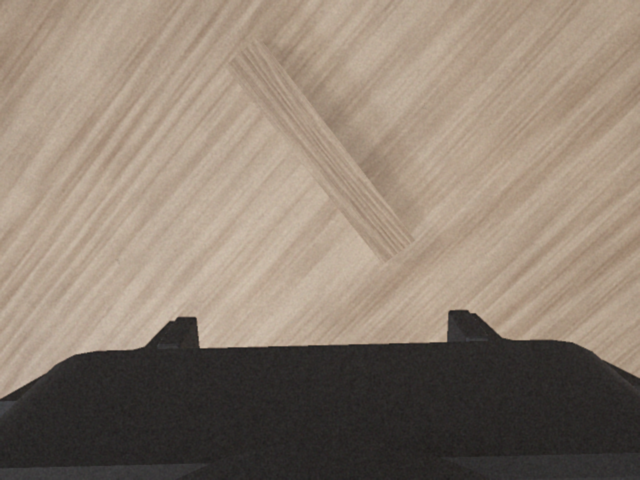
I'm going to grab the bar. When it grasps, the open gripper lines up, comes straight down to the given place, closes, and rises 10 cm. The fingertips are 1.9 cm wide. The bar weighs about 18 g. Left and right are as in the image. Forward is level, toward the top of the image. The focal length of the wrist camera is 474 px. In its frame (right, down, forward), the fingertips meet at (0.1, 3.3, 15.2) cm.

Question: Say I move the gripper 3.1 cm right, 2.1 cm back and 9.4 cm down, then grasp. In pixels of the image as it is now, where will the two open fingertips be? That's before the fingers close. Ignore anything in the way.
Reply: (304, 298) and (455, 294)

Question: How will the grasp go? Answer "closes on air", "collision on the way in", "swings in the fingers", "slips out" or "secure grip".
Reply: closes on air
